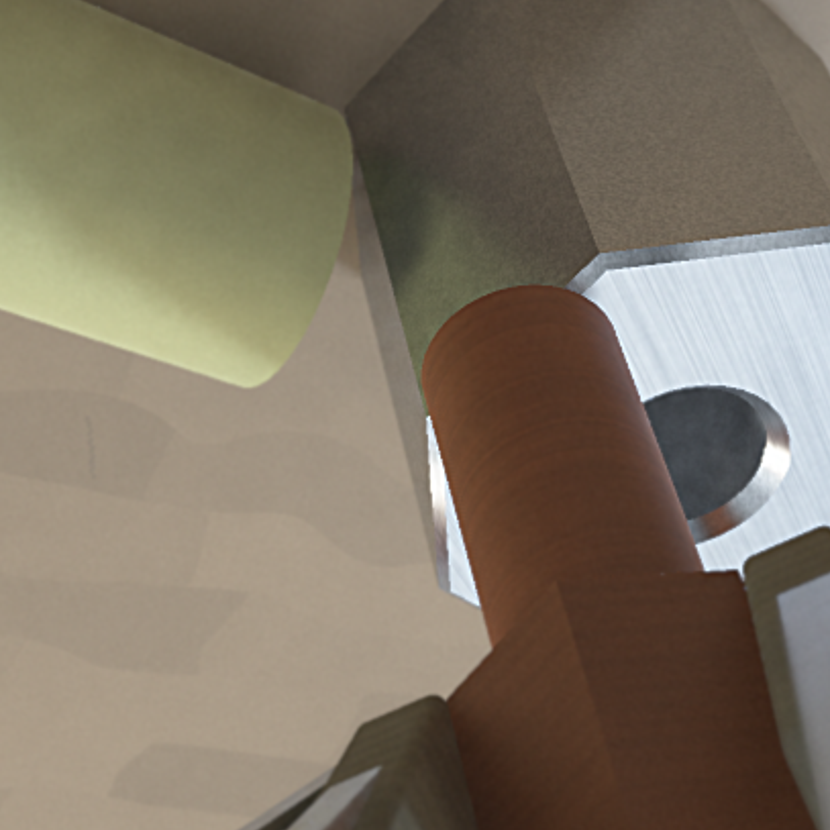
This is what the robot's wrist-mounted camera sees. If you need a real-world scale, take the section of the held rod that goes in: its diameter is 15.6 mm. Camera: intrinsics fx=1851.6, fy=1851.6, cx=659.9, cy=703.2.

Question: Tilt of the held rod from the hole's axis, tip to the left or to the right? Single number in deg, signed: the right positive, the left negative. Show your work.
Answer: Tip at [516, 353]
30 mm back along its center line: [606, 633]
If it were straight, that would be at [606, 633]
The difference has a component of 0.0 px to the right
At about 14.74 px/mm, that's 0.0 / 14.74 = 0.0 mm
Its tail end leans asin(0.0 / 30) = 0° that way
=> 0
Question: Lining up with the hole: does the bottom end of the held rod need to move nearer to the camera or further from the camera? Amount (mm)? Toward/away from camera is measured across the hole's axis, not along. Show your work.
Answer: Tip at [516, 353], hole at [685, 470]
Gap along the axis ≈ 2.9 mm
Pushed straight in, it lands at [509, 330]
Its miss has a component of 191.1 px nearer to the camera
Scale that way ≈ 8.92 px/mm
Offset = 191.1 / 8.92 = 21.4 mm
=> further, 21.4 mm
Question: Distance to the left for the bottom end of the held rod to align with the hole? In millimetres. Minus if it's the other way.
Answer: -9.8
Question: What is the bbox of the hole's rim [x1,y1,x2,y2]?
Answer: [597, 400, 772, 536]
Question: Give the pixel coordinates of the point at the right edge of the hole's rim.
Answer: [770, 440]
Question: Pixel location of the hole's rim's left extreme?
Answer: [600, 501]
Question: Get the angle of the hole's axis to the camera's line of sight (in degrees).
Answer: 46°
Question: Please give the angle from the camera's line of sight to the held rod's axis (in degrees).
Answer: 41°
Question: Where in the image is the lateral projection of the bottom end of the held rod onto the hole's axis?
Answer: [693, 493]
